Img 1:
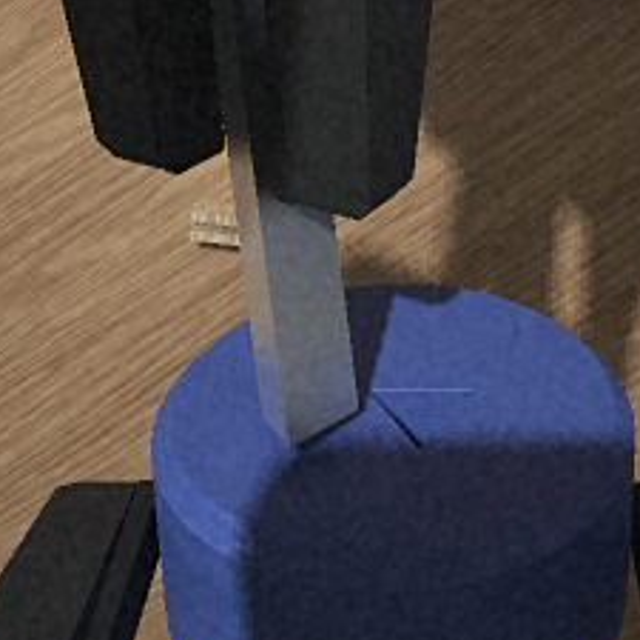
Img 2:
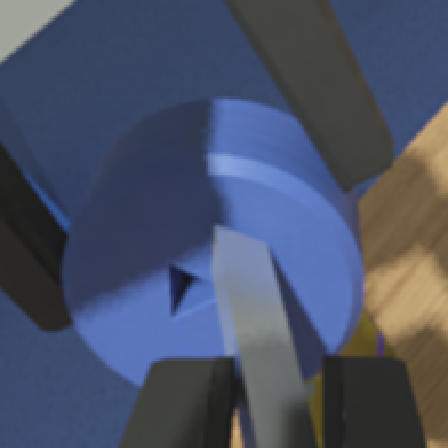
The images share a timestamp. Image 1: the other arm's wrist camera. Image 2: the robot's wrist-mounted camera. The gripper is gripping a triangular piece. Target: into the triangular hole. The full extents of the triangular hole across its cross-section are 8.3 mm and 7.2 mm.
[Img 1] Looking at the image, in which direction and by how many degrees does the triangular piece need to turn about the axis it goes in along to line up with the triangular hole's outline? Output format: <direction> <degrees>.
counterclockwise 5
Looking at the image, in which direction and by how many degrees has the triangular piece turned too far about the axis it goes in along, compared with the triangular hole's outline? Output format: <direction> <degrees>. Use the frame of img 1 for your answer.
clockwise 5
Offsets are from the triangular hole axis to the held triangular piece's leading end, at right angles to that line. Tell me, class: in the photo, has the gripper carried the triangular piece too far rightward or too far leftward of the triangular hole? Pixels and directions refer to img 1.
It has carried it too far leftward.
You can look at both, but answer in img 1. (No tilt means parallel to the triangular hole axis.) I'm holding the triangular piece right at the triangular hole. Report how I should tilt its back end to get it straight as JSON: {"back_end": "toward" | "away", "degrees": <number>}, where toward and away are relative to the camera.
{"back_end": "toward", "degrees": 15}
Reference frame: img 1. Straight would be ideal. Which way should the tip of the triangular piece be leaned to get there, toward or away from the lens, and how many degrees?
Away from the lens, 15°
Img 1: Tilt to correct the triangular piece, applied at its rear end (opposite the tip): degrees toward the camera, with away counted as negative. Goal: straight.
15°
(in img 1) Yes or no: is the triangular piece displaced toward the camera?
Yes
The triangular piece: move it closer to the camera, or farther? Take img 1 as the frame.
Farther
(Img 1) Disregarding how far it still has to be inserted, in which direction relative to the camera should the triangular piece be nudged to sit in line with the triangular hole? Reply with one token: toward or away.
away
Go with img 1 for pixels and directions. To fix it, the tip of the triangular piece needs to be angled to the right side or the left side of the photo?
It needs to be angled to the left side.
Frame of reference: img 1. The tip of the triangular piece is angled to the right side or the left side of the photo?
It is angled to the right side.
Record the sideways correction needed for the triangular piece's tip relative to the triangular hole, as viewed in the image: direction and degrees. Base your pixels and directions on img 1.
Left, 6°
